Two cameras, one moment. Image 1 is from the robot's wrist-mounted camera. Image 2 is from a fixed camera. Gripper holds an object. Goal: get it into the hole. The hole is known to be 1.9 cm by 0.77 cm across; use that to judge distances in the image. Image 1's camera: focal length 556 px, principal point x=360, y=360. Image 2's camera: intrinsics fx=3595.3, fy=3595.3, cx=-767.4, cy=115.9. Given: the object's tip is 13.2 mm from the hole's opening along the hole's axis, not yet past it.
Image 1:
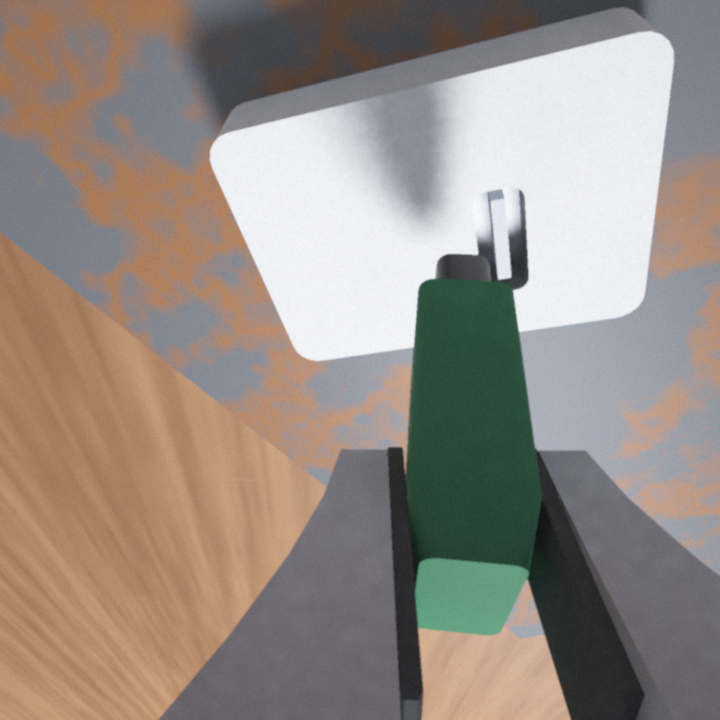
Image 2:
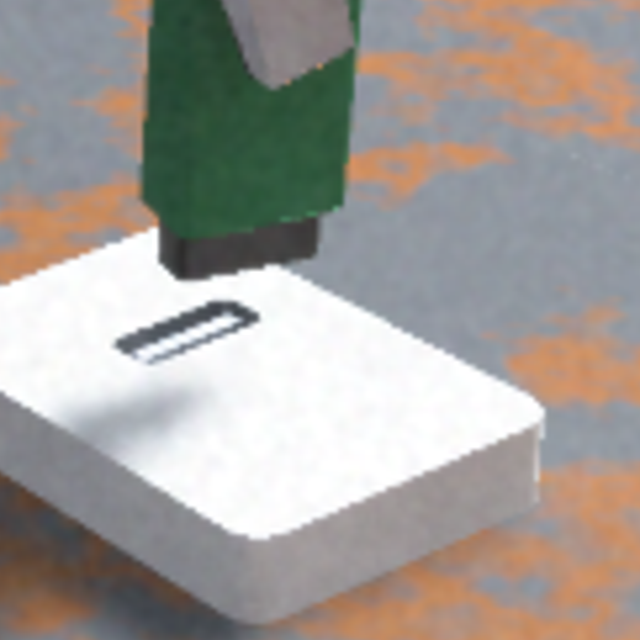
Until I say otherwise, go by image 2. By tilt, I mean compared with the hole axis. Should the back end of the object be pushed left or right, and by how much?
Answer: Left, 2°
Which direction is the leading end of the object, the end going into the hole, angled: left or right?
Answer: left
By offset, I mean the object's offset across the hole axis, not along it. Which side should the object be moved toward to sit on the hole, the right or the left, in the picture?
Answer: left
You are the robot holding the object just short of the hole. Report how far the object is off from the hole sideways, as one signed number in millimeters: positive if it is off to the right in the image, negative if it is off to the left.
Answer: +6 mm
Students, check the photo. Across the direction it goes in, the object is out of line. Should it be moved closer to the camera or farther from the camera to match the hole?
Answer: Farther
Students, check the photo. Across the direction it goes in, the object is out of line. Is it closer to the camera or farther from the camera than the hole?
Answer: Closer
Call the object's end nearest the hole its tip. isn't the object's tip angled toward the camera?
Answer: no
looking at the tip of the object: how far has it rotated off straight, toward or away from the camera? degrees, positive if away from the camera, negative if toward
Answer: +2°
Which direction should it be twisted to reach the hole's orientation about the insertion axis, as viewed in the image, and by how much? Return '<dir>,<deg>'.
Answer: counterclockwise,14
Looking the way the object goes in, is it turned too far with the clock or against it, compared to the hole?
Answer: With it
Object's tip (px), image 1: x=456, y=306
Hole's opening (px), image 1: x=502, y=244
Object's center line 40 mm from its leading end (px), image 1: x=463, y=583
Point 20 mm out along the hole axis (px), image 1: x=521, y=328
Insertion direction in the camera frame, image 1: [0.05, -0.70, 0.71]
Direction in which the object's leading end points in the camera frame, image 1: [0.10, -0.71, 0.69]
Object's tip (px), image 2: x=237, y=257
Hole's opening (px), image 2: x=187, y=330
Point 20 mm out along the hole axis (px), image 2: x=189, y=182
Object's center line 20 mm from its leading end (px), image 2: x=248, y=106
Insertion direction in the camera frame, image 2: [0.10, 0.90, 0.43]
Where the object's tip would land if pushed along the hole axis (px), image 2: x=235, y=356
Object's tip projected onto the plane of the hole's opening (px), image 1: x=450, y=253
